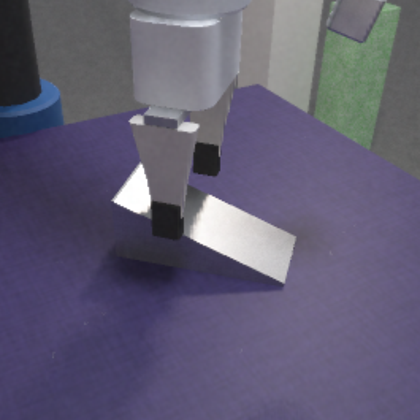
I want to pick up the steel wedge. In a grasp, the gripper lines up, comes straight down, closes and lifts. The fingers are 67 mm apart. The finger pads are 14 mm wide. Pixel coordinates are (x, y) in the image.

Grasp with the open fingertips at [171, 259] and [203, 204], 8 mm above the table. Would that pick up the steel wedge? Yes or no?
Yes
